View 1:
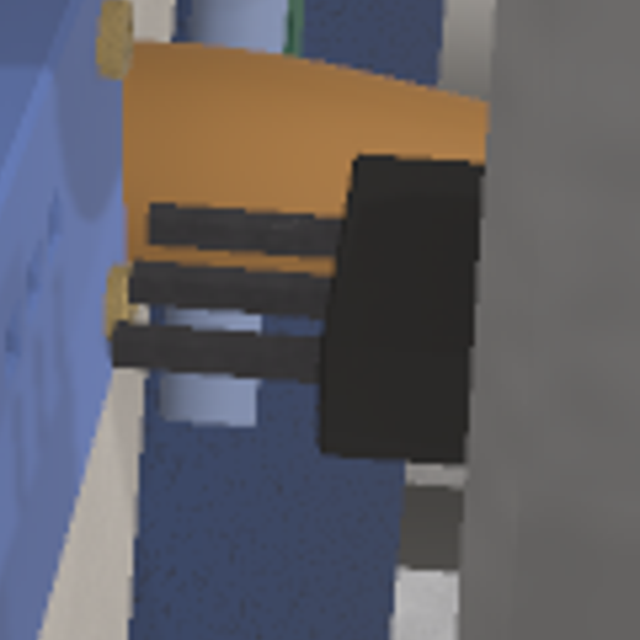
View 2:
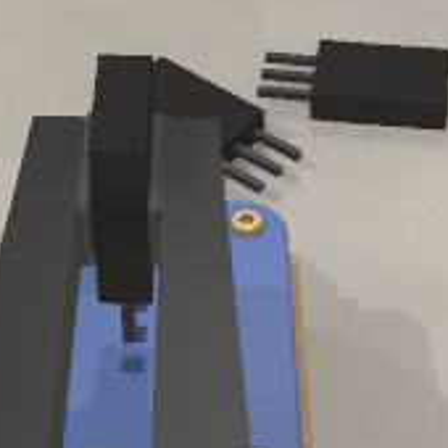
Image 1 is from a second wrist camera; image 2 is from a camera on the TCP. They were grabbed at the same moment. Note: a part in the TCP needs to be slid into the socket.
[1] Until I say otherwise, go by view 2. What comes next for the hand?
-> It's lined up and straight, so slide it straight in.
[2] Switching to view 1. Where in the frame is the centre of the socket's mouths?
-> (34, 283)
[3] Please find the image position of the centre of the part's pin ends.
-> (131, 281)
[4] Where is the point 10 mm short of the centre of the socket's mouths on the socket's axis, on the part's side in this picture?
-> (244, 300)
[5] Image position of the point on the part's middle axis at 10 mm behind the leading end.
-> (343, 298)
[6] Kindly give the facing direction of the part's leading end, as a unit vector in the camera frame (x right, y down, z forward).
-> [-1.00, -0.07, -0.02]
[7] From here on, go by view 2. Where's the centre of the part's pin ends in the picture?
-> (131, 307)
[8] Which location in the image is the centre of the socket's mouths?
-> (135, 332)
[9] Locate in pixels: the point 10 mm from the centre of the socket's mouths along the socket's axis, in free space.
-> (132, 280)
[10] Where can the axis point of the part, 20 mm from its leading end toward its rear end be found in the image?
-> (125, 192)
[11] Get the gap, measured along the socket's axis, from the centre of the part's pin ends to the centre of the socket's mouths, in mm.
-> 4.6
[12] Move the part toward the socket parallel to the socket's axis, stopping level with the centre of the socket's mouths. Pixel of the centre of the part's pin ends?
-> (133, 330)
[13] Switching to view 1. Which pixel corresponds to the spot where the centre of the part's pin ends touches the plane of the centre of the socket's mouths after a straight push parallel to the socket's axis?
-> (35, 273)
